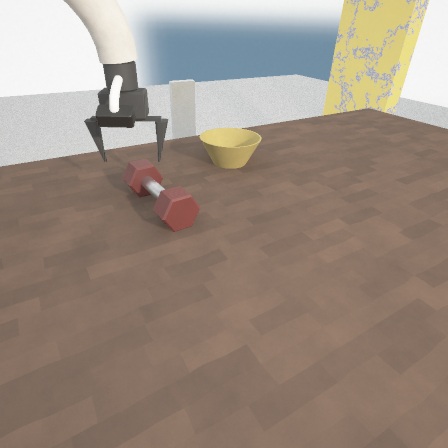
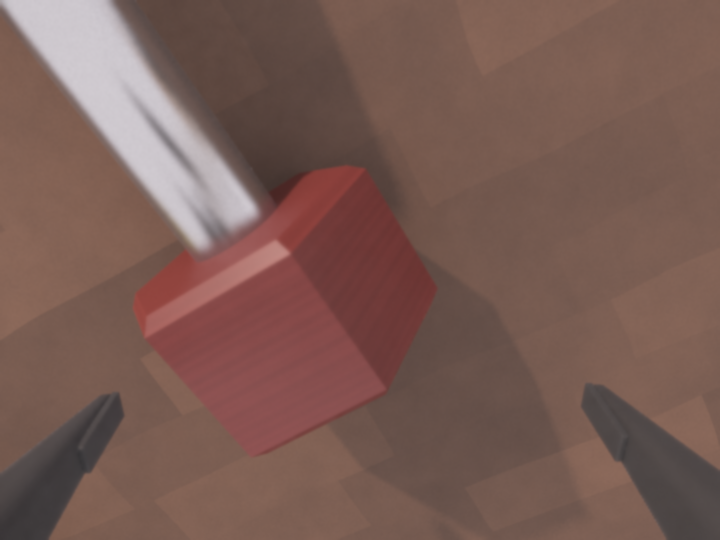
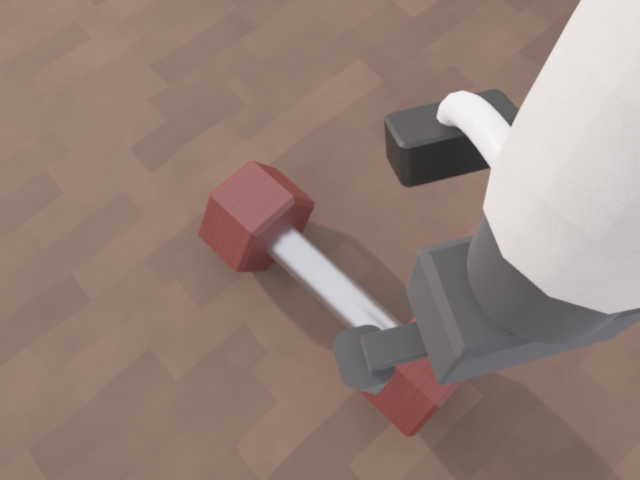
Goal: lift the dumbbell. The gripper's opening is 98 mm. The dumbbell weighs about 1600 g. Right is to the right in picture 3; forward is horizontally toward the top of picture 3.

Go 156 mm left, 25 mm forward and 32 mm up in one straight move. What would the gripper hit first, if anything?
Nothing
